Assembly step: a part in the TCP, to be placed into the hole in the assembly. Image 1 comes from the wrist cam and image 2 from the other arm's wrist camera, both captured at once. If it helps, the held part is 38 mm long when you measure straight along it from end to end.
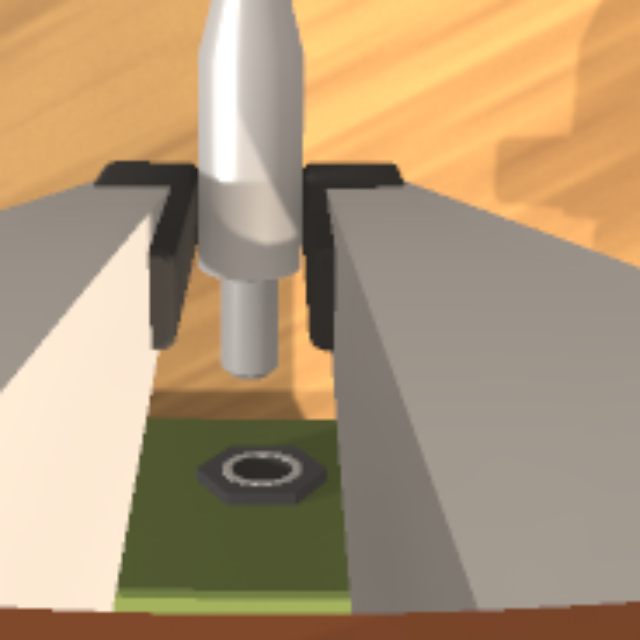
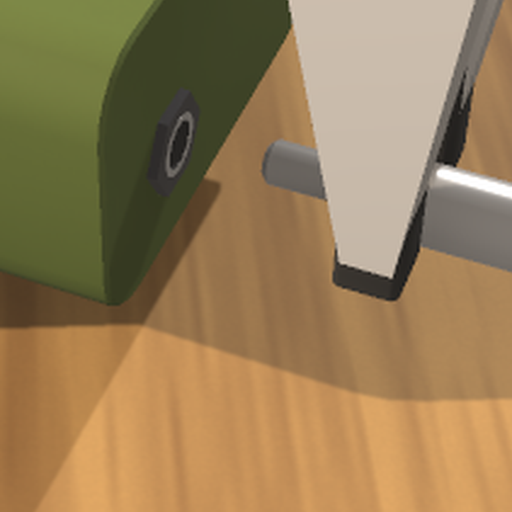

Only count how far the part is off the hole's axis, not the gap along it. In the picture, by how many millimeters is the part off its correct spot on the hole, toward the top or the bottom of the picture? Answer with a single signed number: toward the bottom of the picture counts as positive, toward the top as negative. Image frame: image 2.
-1 mm
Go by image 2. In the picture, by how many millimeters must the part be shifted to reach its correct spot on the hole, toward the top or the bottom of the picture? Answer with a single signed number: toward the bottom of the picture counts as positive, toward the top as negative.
+1 mm
